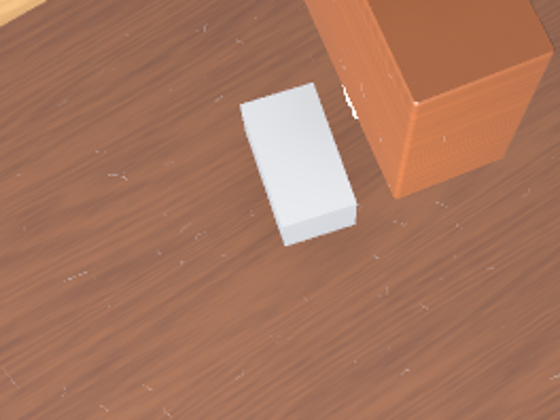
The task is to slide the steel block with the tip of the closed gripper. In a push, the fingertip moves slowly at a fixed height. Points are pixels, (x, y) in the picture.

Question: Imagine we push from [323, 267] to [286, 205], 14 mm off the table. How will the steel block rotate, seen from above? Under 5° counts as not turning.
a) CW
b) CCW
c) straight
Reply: a
